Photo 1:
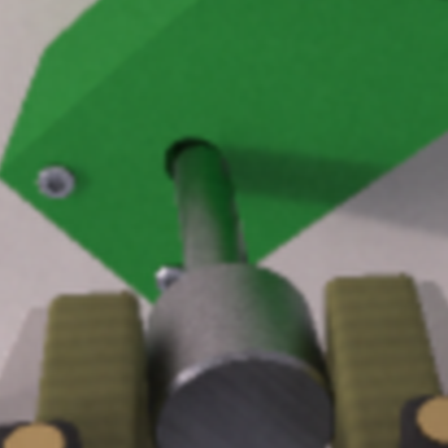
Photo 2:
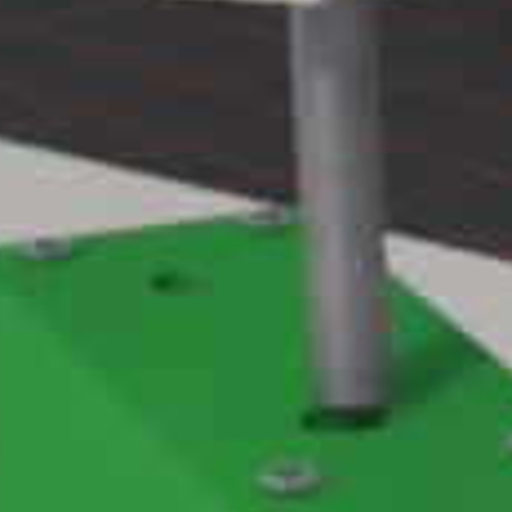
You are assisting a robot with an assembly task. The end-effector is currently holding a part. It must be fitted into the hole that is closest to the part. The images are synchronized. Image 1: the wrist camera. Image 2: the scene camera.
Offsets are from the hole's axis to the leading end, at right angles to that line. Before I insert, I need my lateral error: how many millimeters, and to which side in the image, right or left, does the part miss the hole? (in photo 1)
1.0 mm, right
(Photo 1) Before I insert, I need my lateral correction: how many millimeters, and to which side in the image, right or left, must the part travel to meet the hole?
1.0 mm, left
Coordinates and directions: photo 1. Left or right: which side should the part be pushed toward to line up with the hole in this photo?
left
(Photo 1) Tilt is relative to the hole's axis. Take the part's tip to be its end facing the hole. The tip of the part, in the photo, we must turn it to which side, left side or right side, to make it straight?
right
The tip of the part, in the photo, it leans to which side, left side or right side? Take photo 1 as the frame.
left
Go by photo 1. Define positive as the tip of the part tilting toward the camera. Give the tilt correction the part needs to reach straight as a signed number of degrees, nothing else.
6
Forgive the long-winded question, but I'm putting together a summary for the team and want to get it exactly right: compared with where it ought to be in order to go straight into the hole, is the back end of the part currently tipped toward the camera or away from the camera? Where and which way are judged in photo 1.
Toward
